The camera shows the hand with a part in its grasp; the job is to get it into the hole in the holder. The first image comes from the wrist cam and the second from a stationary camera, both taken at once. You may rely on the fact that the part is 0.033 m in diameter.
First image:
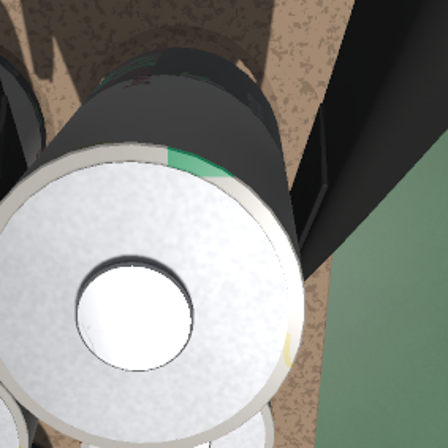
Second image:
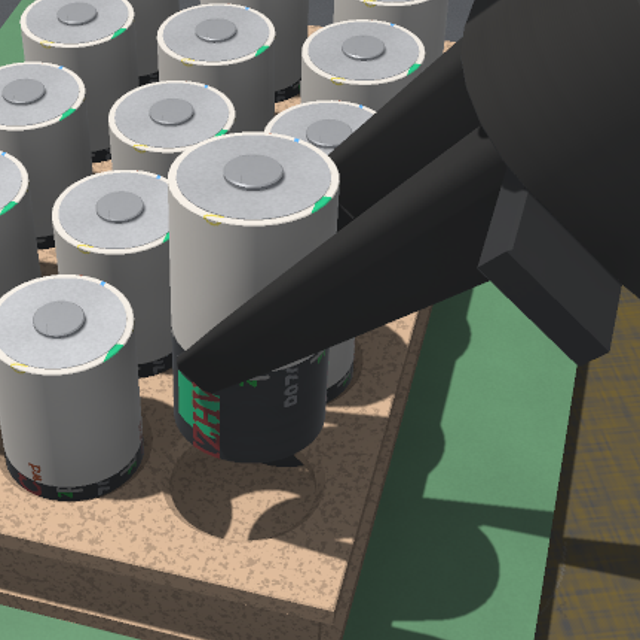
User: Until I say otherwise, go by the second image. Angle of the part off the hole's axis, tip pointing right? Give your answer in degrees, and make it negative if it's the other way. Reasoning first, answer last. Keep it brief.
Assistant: Tip at [249, 411]
50 mm back along its center line: [252, 222]
If it were straight, that would be at [248, 231]
The difference has a component of 3.9 px right
At about 5.12 px/mm, that's 3.9 / 5.12 = 0.8 mm
Its tail end leans asin(0.8 / 50) = 1° that way, so its tip points left
=> -1

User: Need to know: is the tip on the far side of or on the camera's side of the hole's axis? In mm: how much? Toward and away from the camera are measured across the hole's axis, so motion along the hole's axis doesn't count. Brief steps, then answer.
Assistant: The second image: tip at [249, 411], hole at [242, 477]
The first image: tip at [177, 156], hole at [178, 135]
Let g be the gap along the axis, d the offset away from the second image's camera, and s the offset to the right in the second image
s ≈ 1.6 mm
In the second image it looks 14.3 mm out along the axis: 0.67 g + 0.74 d = 14.3
In the first image it looks 0.0 mm across the axis (right is positive): -0.96 d - 0.29 s = 0.0
Solving: g = 21.9 mm, d = -0.5 mm
=> camera's side, 0.5 mm

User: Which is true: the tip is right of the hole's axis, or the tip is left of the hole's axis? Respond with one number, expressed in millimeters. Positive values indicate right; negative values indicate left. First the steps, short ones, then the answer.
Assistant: Tip at [249, 411], hole at [242, 477]
Gap along the axis ≈ 22.0 mm
Pushed straight in, it lands at [249, 479]
Its miss has a component of 6.8 px right
Scale that way ≈ 4.38 px/mm
Offset = 6.8 / 4.38 = 1.6 mm
=> 1.6

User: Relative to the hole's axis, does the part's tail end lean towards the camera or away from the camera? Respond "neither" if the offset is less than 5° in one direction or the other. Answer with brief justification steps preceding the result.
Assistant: Tip at [249, 411]
50 mm back along its center line: [252, 222]
If it were straight, that would be at [248, 231]
The difference has a component of 9.6 px away from the camera
At about 3.17 px/mm, that's 9.6 / 3.17 = 3.0 mm
Its tail end leans asin(3.0 / 50) = 3° that way, so its tip points towards the camera
=> neither

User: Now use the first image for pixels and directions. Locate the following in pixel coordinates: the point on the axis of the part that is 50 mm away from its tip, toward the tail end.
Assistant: [146, 272]

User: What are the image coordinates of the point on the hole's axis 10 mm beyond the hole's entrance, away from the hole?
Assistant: [177, 148]

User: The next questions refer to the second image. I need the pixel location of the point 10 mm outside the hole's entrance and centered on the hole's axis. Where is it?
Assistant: [242, 447]

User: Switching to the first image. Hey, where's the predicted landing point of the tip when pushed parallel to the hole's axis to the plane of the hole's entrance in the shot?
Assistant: [178, 126]
